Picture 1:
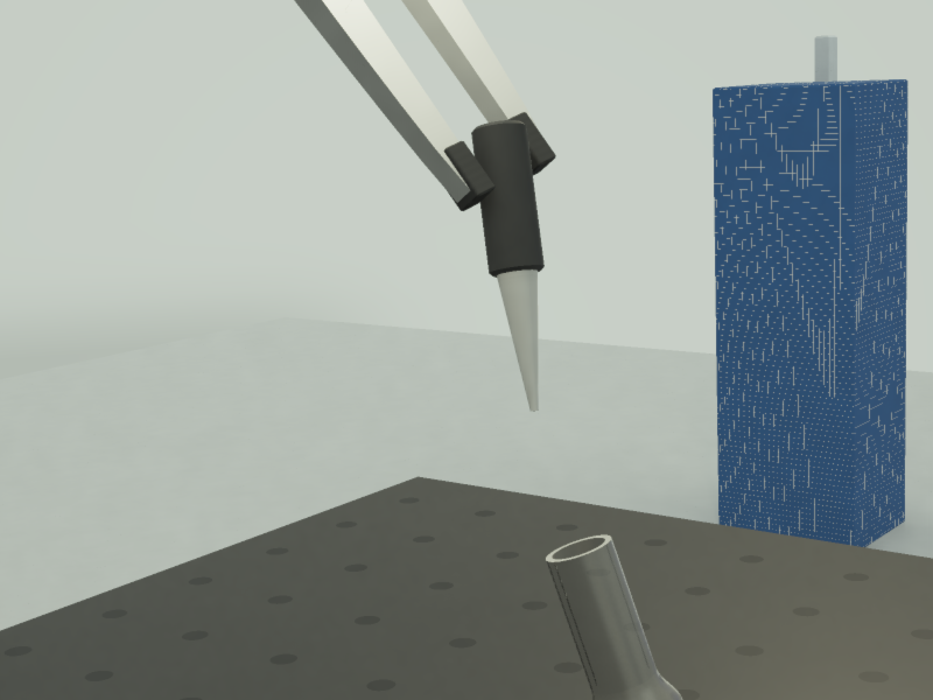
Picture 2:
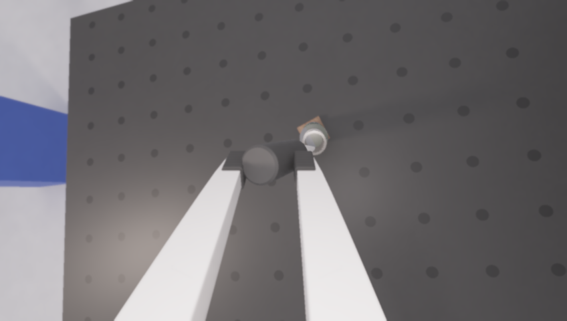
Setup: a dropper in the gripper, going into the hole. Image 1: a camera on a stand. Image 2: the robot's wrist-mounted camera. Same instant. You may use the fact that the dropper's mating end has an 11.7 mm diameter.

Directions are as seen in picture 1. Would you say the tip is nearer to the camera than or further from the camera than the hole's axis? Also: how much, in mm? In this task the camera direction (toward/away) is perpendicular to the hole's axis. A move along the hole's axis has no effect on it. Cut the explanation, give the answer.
further, 0.3 mm
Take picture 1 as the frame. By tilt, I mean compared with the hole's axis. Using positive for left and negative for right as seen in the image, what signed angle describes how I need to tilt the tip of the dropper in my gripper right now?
-12°
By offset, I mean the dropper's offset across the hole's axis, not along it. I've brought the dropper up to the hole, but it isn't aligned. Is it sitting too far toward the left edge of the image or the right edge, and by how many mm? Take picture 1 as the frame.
The right edge, 1.0 mm
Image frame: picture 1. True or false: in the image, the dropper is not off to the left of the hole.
True
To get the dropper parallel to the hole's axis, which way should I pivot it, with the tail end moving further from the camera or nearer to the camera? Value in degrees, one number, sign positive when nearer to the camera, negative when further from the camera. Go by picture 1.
+10
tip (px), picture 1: (534,410)
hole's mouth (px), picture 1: (578,548)
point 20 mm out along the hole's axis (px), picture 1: (555,482)
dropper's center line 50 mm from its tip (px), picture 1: (512,235)
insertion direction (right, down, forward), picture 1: [0.33, 0.94, 0.09]
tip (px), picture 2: (313,148)
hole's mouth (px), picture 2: (314,143)
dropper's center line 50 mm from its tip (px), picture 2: (287,156)
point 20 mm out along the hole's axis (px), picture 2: (314,145)
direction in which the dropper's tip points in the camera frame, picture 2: [0.35, -0.12, 0.93]
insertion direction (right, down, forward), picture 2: [0.10, -0.15, 0.98]
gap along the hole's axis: 41.2 mm
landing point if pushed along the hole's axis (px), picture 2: (313,142)
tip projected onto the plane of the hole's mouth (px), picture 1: (581,547)
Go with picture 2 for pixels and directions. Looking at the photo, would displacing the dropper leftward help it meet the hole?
No
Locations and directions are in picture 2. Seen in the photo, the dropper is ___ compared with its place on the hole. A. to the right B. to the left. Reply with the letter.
B
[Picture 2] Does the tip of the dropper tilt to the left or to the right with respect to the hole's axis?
right
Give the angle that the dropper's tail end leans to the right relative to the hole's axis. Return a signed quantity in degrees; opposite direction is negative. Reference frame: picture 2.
-15
